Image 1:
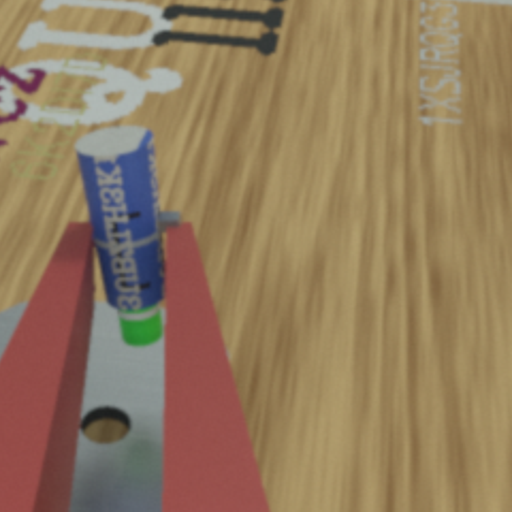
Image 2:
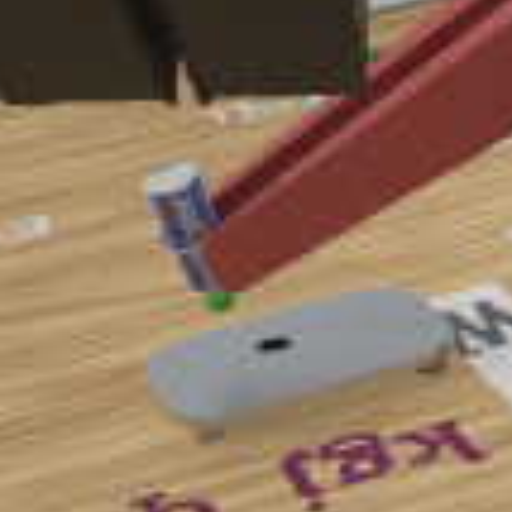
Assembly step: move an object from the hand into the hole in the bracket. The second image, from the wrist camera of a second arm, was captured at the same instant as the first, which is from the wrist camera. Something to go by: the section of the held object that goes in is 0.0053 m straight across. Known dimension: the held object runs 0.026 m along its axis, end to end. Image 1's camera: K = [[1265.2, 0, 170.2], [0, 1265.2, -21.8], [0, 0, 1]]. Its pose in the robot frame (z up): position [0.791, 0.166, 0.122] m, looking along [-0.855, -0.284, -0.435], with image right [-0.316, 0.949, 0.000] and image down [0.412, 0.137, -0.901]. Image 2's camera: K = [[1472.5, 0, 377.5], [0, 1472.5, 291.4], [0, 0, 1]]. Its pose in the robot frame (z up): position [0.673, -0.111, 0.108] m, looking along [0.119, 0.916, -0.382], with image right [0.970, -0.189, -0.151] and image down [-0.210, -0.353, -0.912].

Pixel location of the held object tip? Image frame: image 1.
x=142, y=335
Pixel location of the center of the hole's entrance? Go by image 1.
x=105, y=424
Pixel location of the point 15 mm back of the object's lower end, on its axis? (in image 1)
x=126, y=224
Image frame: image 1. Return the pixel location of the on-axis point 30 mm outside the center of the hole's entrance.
x=99, y=224
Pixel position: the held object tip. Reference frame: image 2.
x=221, y=304
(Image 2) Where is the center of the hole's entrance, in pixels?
x=273, y=345
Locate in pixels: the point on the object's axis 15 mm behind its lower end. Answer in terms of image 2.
x=192, y=233
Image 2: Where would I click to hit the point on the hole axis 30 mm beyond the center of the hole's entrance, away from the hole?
x=240, y=180
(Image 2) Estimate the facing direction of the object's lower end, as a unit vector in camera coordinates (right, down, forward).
[0.26, 0.79, 0.56]
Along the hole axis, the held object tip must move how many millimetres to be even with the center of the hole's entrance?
8.5 mm
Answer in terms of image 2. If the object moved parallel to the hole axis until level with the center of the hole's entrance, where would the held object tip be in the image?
x=230, y=349
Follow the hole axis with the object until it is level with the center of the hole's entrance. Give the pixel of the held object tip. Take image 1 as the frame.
x=143, y=388
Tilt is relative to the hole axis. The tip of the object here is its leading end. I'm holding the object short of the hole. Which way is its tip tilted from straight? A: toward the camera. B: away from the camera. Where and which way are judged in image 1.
A
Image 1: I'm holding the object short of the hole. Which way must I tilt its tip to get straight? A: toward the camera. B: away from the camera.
B
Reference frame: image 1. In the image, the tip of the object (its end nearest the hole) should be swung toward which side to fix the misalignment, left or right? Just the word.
left
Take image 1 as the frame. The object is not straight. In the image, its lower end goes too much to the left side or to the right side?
right
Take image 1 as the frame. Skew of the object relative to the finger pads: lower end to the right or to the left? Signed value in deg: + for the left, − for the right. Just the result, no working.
-7
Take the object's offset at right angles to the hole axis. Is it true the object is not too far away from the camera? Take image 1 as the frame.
No
